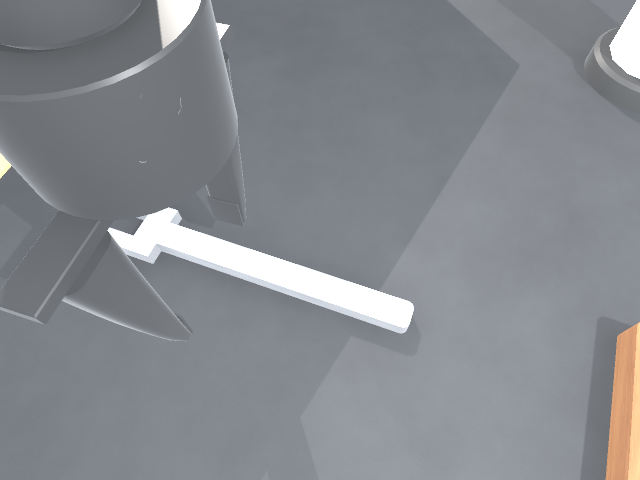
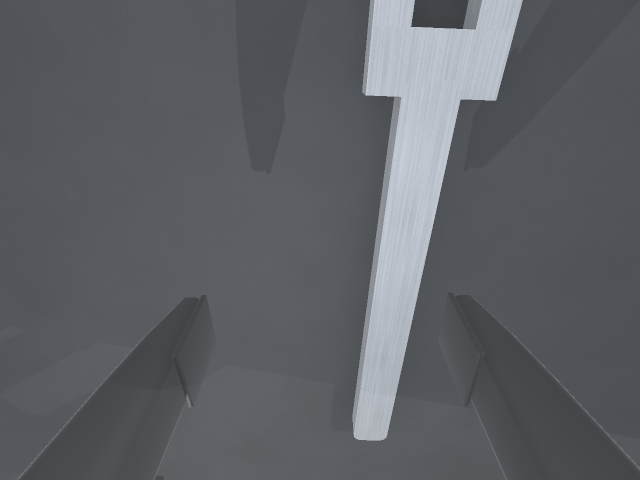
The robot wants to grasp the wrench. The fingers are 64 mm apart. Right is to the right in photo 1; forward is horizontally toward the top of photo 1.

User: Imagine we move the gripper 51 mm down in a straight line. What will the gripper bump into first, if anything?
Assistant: The wrench
